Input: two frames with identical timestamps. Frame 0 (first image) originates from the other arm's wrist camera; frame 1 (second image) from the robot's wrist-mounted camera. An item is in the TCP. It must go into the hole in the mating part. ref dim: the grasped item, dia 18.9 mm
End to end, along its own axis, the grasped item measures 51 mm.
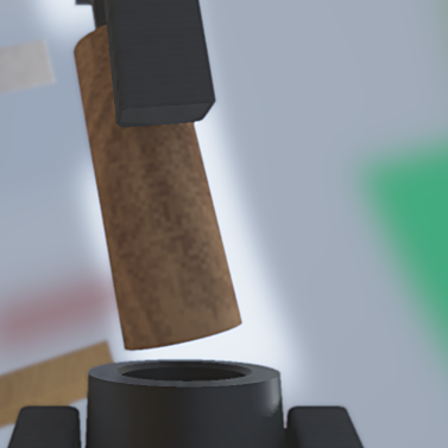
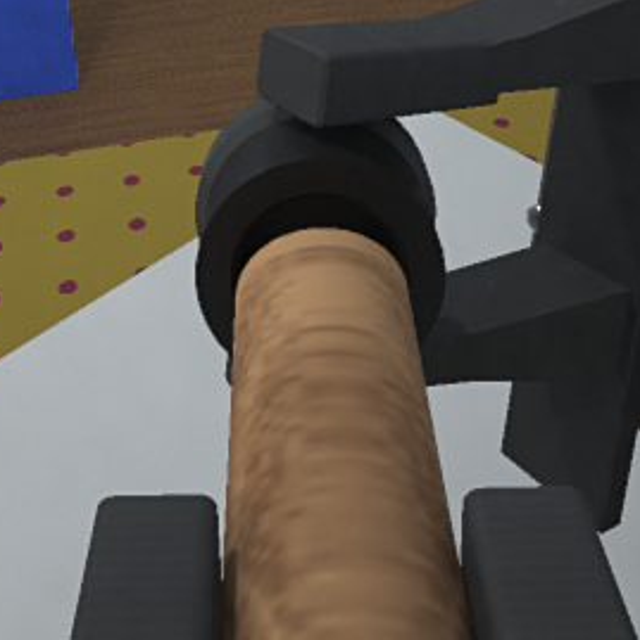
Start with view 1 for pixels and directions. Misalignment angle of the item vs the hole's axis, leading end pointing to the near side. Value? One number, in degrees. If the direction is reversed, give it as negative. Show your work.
If it were straight, the item would be seen about 86° from end-on
It's seen about 84° from end-on
Its tail end leans 86 - 84 = 2° to the near side, so its leading end points to the far side
Final answer: -2
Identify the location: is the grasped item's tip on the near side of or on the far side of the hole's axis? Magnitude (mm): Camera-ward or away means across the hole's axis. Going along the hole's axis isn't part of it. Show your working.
View 1: leading end at (183, 335), hole at (183, 369)
View 2: leading end at (321, 298), hole at (320, 277)
Let g be the gap along the axis, d the offset away from view 1's camera, and s the offset to the right in view 1
s ≈ 0.1 mm
In view 1 it looks 4.9 mm out along the axis: 0.99 g + 0.13 d = 4.9
In view 2 it looks 0.0 mm across the axis (right is positive): -0.97 d + 0.23 s = 0.0
Solving: g = 4.9 mm, d = 0.0 mm
Final answer: 0.0 mm
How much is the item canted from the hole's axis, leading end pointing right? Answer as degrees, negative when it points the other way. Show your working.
Leading end at (183, 335)
30 mm back along its center line: (145, 153)
If it were straight, that would be at (180, 151)
The difference has a component of 34.6 px left
At about 5.7 px/mm, that's 34.6 / 5.7 = 6.1 mm
Its tail end leans asin(6.1 / 30) = 12° that way, so its leading end points right
Final answer: 12
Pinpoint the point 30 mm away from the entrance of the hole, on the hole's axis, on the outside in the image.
(180, 178)
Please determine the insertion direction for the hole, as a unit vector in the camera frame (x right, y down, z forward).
[0.00, 0.94, -0.33]
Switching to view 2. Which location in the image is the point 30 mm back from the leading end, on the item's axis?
(339, 553)
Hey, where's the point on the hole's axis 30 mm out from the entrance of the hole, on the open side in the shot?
(333, 451)
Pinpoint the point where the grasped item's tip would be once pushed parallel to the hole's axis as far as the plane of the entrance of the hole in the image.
(320, 277)
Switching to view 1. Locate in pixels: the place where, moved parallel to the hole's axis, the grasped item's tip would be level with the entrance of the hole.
(184, 369)
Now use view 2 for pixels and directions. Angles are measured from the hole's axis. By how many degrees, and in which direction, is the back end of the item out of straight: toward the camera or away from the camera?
12°, away from the camera
